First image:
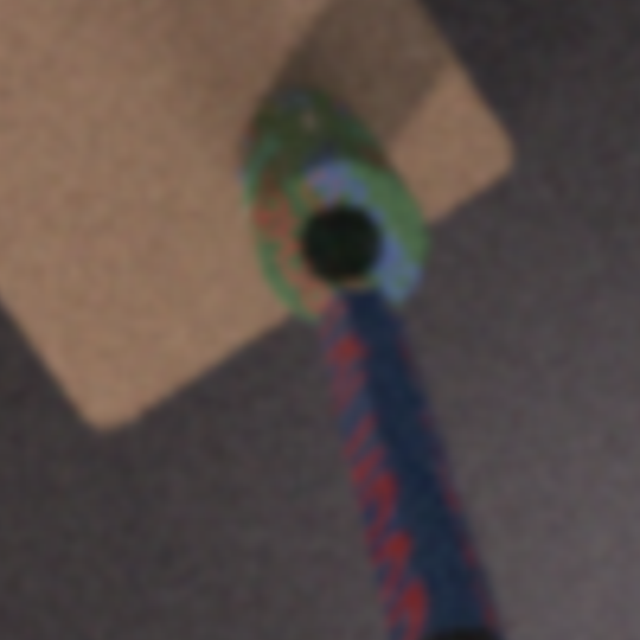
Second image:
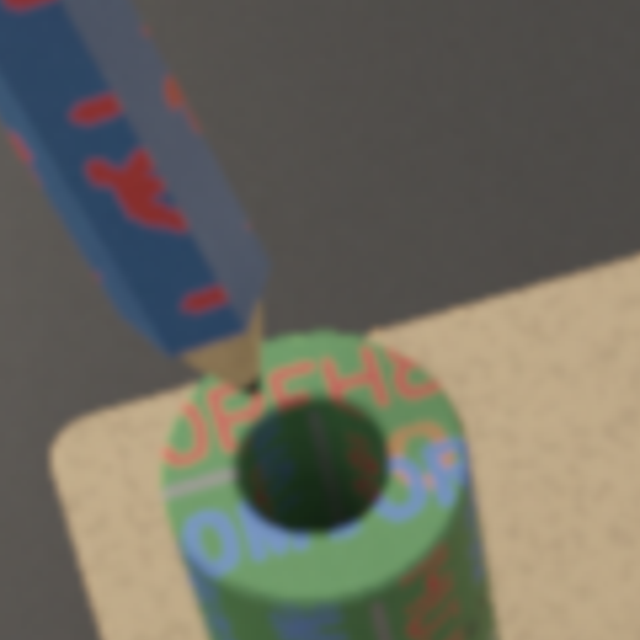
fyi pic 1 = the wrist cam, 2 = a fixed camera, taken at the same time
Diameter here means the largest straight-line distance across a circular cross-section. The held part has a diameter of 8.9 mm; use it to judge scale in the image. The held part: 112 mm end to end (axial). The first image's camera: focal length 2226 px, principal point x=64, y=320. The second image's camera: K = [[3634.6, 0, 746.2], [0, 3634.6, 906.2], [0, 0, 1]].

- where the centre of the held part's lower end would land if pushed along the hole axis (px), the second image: x=270, y=455
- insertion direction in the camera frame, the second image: [0.01, 0.38, 0.93]
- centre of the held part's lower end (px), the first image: x=349, y=282
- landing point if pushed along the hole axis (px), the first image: x=343, y=268
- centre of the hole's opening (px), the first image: x=342, y=243
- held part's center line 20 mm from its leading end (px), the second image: x=140, y=193
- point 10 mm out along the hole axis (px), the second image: x=293, y=379
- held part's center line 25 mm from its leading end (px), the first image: x=375, y=379
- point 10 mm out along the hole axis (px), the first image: x=350, y=262

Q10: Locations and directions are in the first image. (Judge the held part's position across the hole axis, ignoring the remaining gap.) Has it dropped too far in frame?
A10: Yes

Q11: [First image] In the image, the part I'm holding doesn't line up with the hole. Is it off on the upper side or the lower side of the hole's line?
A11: lower

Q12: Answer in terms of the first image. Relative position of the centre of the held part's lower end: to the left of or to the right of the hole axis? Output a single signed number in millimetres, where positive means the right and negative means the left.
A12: 0.1

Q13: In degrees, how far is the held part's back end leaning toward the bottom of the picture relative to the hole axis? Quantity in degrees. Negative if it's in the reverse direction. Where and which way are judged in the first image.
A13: 10

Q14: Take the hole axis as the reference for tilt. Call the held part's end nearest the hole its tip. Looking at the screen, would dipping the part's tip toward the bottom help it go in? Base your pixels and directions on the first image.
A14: Yes
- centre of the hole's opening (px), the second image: x=314, y=465
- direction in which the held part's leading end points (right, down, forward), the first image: [0.01, -0.39, 0.92]
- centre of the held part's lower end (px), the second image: x=253, y=391
